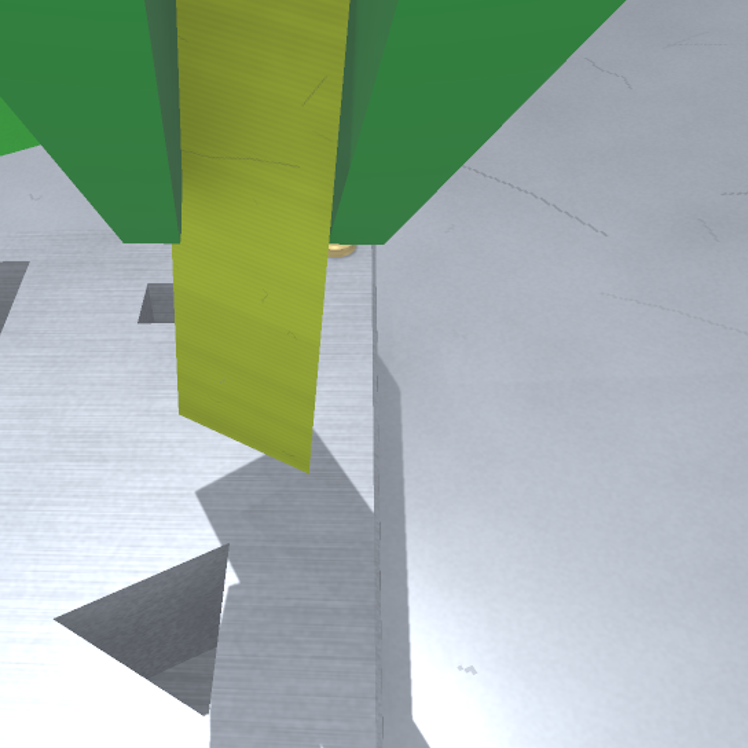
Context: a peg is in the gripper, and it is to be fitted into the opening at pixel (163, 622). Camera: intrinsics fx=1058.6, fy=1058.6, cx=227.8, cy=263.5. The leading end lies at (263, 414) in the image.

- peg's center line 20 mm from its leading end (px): (268, 276)
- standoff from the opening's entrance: 7.6 mm
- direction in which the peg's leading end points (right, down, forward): [0.00, 0.75, 0.66]
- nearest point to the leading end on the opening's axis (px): (152, 574)

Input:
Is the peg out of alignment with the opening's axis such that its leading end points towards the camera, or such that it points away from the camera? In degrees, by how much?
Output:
4.5° away

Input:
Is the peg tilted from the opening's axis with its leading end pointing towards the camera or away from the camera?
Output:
away

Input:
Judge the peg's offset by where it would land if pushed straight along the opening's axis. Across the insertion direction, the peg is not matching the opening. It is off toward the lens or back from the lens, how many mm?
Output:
Back from the lens, 18.0 mm.
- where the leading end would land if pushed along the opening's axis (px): (268, 462)

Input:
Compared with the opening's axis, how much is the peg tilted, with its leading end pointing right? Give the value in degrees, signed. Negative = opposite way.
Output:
-5.2
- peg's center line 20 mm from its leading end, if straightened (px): (246, 268)

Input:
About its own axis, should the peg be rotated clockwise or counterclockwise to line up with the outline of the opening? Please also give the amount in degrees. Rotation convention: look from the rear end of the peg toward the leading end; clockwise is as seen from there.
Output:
5.4° clockwise

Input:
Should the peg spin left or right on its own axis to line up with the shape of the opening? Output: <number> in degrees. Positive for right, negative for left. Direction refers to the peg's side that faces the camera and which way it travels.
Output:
-5.4
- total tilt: 6.8°
